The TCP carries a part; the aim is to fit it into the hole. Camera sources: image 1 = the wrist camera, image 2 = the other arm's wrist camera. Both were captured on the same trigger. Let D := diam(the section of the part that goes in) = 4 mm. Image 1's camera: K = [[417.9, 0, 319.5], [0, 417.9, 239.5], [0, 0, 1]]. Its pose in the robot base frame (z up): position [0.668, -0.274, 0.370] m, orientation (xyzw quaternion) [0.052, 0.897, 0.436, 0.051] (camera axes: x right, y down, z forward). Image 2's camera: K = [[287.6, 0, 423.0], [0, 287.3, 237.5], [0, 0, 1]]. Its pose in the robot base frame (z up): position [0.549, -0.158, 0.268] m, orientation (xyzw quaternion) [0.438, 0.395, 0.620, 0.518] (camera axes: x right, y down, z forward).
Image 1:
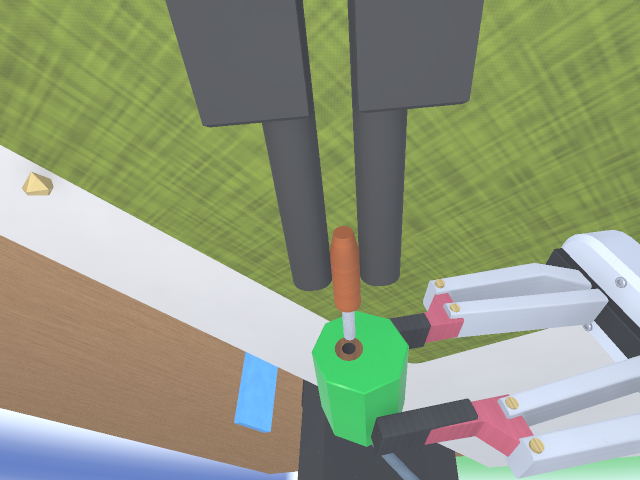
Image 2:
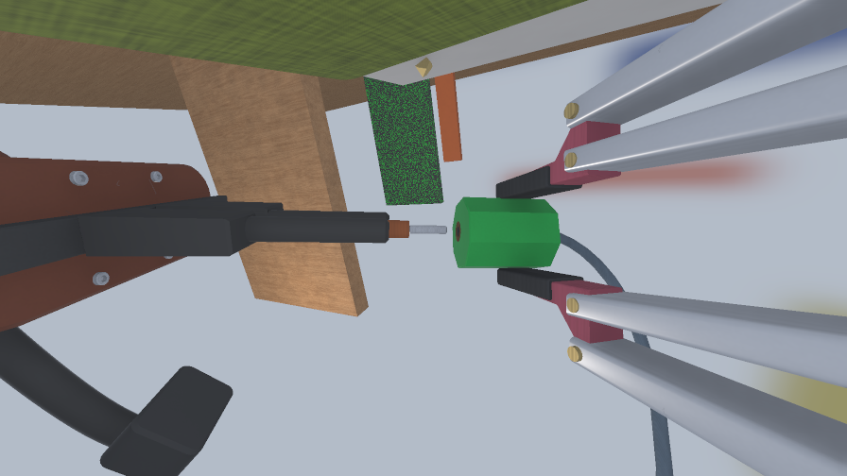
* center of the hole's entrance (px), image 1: (348, 348)
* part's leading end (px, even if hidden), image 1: (349, 336)
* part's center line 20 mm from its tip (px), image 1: (347, 297)
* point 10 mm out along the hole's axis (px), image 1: (347, 331)
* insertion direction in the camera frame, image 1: [0.09, 0.75, 0.66]
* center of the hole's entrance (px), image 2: (458, 231)
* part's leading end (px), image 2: (446, 229)
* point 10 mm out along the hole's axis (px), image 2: (437, 231)
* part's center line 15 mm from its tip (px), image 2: (415, 229)
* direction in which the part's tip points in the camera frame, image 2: [0.99, 0.01, 0.13]
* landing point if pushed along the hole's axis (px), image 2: (458, 230)
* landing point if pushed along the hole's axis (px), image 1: (350, 346)
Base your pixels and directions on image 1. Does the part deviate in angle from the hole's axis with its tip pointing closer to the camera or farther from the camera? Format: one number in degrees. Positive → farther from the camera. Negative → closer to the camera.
0.0
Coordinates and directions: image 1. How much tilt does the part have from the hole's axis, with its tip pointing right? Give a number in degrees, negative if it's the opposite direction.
-0.5
